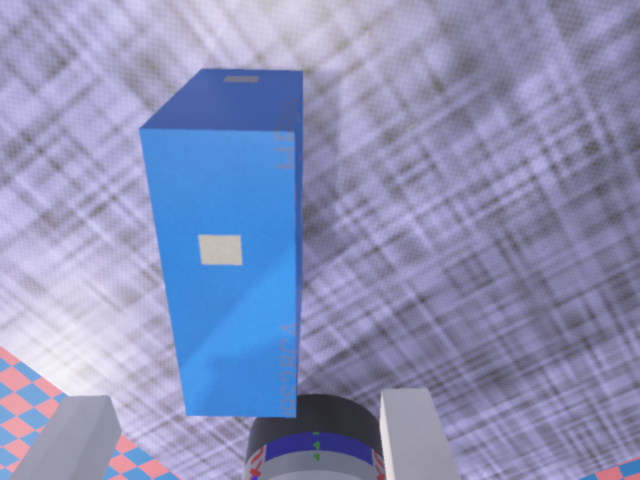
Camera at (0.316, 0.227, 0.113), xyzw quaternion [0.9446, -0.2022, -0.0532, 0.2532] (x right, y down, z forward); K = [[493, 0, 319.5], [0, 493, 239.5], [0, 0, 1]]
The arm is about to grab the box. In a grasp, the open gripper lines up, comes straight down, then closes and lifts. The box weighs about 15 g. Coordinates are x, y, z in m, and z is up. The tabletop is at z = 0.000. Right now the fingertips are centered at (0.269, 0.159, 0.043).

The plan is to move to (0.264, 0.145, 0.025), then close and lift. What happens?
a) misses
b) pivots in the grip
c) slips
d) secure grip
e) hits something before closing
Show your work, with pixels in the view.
Open fingertips: (156, 398) and (373, 393)
Their height above the table: 0.025 m
Way in: clear.
Between the pads: nothing. They close 0.008 m to the side of it.
Answer: a
